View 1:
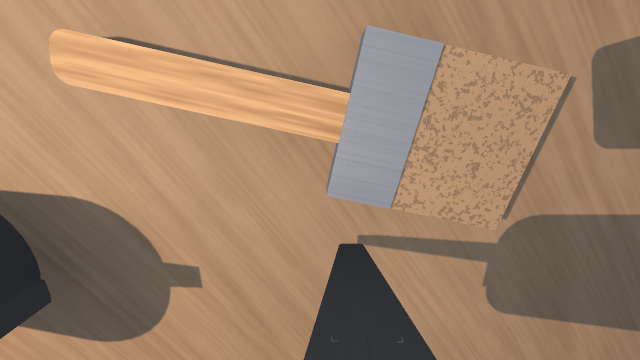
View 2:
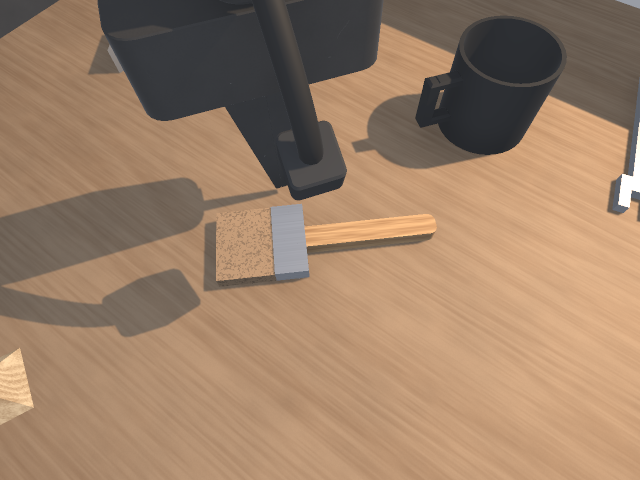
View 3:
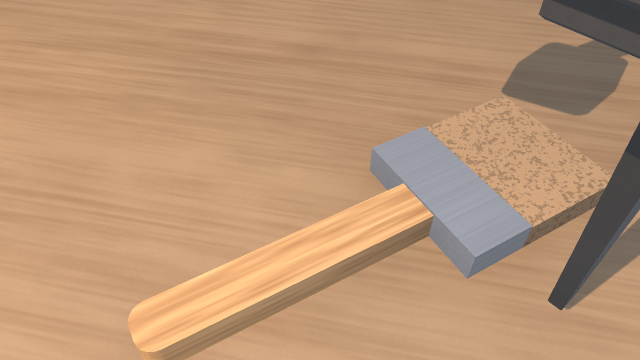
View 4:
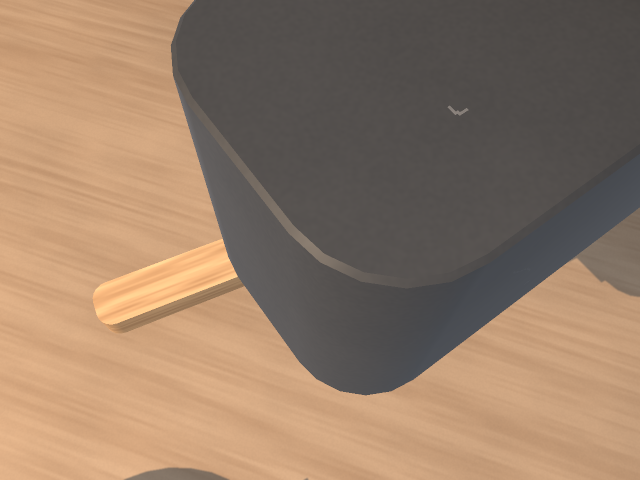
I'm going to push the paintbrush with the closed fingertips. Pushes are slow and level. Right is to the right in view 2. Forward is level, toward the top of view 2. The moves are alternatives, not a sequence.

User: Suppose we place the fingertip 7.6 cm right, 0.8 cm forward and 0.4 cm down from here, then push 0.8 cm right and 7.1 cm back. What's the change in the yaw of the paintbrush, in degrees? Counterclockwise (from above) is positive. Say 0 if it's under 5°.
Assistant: -17

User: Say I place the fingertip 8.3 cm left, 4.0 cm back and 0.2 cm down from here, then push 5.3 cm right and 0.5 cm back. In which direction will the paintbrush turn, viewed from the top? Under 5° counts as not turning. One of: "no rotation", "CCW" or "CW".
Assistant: no rotation

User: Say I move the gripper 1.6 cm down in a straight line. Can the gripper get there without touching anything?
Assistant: No

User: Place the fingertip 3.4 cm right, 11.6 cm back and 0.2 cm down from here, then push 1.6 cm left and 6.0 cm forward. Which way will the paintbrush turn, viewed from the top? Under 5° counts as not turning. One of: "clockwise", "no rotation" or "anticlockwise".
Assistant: no rotation

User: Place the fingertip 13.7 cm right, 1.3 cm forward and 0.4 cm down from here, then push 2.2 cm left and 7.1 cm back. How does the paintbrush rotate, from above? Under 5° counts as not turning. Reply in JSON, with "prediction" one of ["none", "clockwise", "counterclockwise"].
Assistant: {"prediction": "clockwise"}

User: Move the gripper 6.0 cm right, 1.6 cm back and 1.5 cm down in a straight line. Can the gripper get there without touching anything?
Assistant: No
